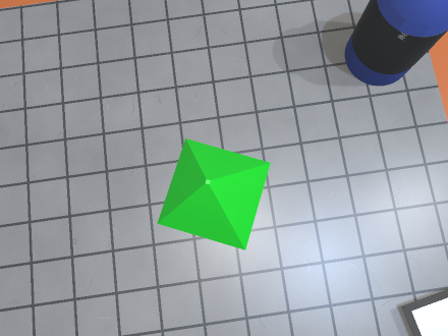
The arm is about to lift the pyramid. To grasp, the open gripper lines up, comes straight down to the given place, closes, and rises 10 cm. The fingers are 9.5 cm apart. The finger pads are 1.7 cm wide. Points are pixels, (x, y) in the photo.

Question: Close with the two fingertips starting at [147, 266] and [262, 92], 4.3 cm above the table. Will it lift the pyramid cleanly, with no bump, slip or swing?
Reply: No
